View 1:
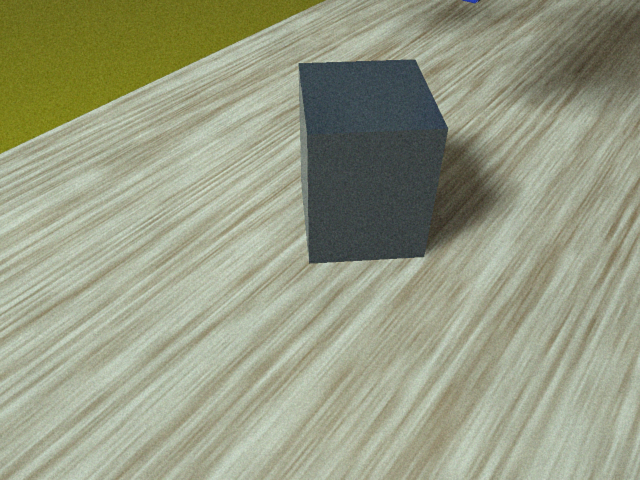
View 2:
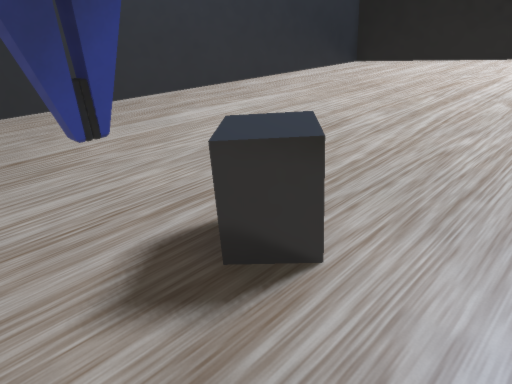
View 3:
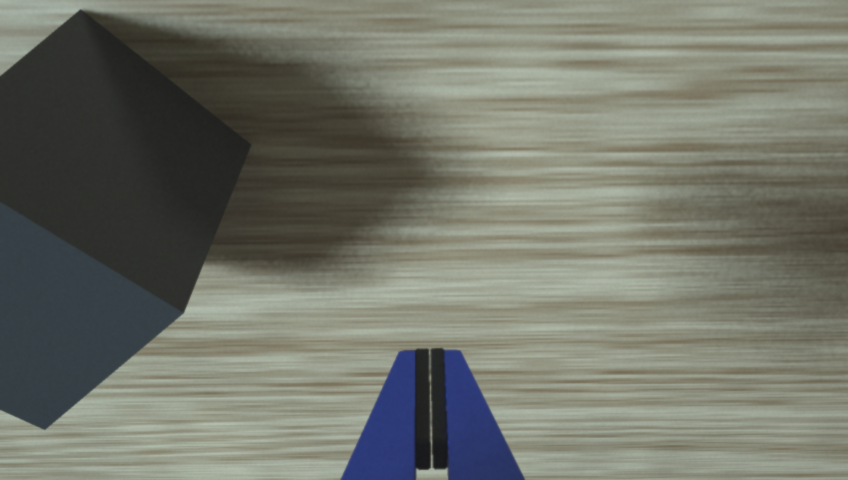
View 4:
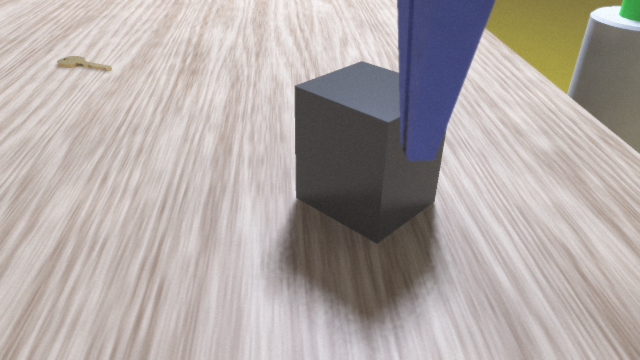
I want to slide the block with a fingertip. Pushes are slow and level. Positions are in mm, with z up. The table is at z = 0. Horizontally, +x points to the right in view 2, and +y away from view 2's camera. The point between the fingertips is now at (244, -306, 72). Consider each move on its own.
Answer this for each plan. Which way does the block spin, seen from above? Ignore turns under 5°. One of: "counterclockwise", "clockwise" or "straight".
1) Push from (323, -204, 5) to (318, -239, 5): clockwise
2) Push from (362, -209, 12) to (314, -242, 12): counterclockwise
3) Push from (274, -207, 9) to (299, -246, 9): counterclockwise
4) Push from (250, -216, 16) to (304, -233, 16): clockwise
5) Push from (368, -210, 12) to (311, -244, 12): counterclockwise
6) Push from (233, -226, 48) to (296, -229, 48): clockwise
